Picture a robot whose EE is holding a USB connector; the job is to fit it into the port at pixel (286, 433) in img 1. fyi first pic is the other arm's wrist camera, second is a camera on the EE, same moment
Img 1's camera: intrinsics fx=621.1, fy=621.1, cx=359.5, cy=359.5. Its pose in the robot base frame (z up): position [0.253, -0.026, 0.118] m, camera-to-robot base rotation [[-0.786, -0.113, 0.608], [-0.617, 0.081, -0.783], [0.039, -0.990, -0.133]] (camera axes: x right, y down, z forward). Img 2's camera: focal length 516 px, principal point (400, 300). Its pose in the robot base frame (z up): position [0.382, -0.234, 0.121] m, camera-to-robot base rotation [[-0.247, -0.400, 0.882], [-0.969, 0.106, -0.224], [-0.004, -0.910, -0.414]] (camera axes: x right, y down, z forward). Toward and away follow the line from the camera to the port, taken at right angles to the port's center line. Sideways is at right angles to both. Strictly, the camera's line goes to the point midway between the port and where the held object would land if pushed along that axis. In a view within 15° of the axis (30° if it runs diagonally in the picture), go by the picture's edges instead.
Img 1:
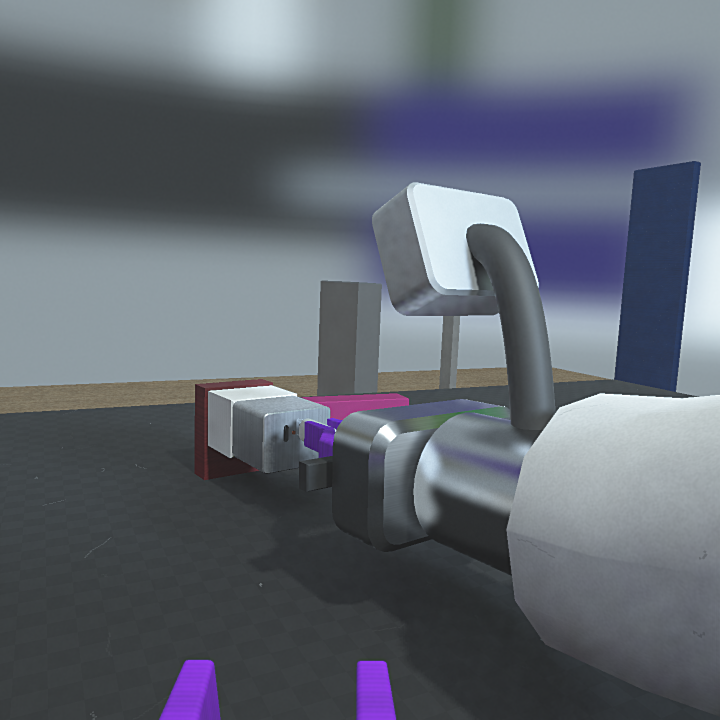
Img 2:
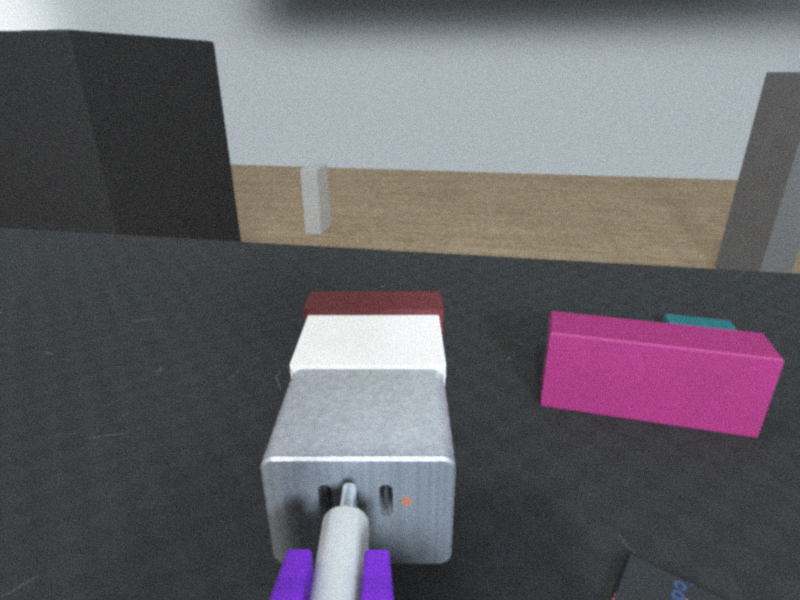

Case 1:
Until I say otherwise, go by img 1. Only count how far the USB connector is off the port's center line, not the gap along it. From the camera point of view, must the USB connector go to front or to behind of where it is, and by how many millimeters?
To front, 3.4 mm

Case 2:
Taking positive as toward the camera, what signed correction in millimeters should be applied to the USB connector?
+3.4 mm
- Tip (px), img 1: (298, 426)
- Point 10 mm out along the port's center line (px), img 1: (296, 438)
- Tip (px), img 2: (349, 497)
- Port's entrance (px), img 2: (325, 500)
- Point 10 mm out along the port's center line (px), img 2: (318, 541)
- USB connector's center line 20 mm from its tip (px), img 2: (338, 591)
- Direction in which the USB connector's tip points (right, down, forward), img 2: [0.00, -0.41, 0.91]
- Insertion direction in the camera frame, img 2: [0.00, -0.41, 0.91]
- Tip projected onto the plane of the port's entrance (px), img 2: (351, 488)
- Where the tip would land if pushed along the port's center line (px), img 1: (295, 425)
